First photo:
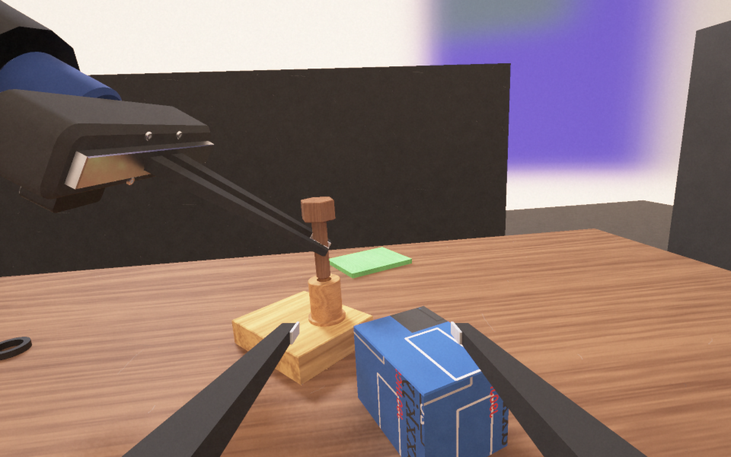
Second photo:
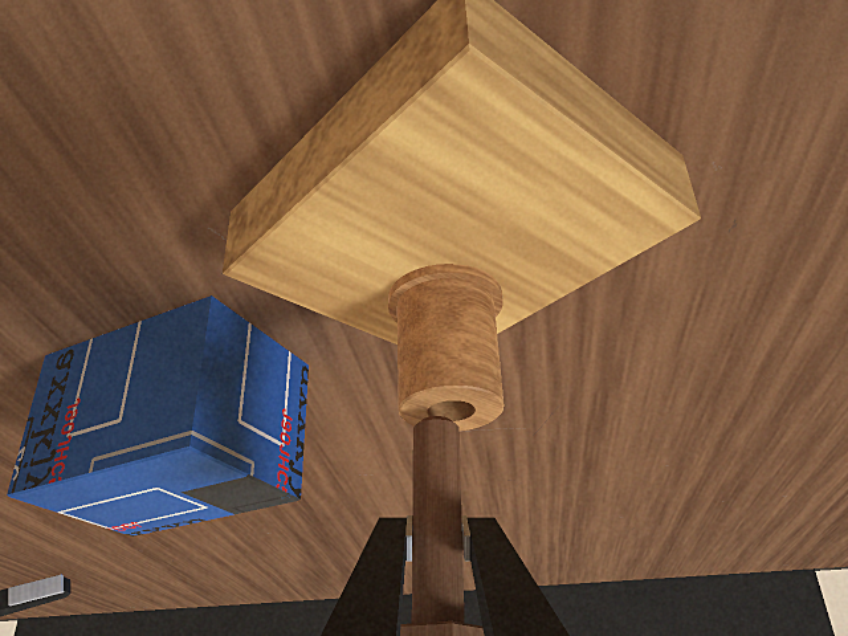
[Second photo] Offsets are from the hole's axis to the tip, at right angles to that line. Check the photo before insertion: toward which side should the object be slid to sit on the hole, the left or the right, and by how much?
The right, 3.2 mm

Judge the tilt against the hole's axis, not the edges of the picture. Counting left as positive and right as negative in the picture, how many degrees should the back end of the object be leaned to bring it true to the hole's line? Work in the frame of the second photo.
-2°

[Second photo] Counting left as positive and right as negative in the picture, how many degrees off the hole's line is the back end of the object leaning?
2°

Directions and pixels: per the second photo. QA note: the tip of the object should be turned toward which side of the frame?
Left
